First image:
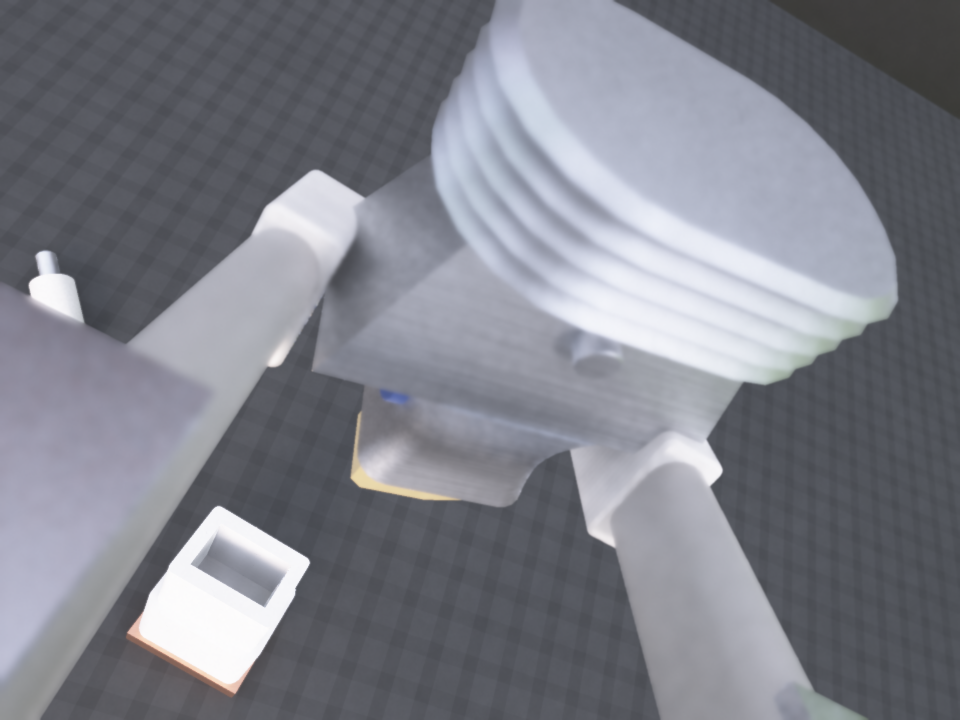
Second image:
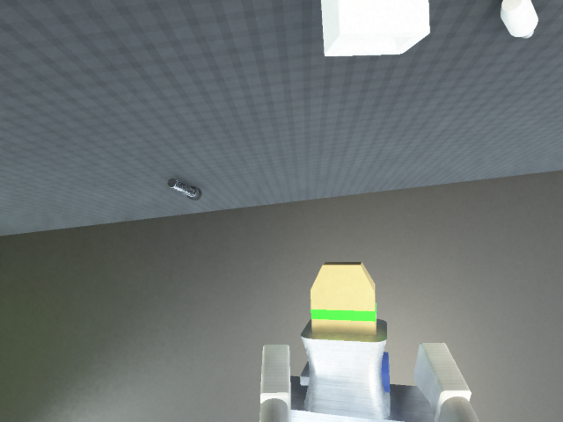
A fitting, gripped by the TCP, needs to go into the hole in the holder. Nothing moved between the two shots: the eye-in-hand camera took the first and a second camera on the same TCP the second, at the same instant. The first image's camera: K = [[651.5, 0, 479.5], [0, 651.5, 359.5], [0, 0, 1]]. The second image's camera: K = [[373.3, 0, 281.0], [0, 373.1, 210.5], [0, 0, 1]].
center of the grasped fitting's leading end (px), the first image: (394,475)
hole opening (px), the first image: (242,564)
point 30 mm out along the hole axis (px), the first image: (273,511)
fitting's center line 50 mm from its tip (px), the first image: (560,305)
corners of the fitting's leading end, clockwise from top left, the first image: (363,450), (426,464), (424,499), (359,486)
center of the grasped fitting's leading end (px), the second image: (342,263)
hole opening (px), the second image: (374,44)
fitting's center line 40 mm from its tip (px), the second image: (347,392)
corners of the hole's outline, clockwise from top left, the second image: (348,38), (413,36), (396,50), (337,52)
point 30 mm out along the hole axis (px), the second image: (379,144)
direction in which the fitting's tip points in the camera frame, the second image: [-0.04, -1.00, 0.00]
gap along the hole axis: 65.6 mm
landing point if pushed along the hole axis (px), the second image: (329,43)
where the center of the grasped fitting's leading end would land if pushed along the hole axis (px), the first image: (292,602)

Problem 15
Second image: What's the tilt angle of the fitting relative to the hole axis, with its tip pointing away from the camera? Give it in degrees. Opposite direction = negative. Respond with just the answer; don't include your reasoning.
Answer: +5

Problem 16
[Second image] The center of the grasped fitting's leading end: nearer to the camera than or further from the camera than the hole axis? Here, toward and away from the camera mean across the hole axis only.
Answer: nearer

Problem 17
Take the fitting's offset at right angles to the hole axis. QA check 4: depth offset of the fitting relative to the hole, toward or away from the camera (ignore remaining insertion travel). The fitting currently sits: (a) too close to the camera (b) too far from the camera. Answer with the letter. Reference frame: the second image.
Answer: a

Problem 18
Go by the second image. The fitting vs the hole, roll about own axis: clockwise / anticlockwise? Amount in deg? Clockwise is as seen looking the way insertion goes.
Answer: anticlockwise, 23°

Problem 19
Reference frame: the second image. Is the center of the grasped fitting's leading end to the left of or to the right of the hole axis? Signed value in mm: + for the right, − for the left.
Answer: -13.0

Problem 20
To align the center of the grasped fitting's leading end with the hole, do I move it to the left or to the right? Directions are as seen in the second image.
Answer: right

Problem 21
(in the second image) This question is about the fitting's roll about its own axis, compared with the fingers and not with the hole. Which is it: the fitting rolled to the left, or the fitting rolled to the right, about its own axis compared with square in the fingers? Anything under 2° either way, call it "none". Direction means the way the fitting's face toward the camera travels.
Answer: left

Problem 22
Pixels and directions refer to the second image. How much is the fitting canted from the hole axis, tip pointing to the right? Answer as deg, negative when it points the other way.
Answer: +1

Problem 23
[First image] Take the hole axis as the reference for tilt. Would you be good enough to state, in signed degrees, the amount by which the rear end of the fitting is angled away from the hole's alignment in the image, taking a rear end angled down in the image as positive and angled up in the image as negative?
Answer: +5°

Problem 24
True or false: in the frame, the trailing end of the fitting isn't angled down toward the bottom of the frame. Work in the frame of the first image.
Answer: False
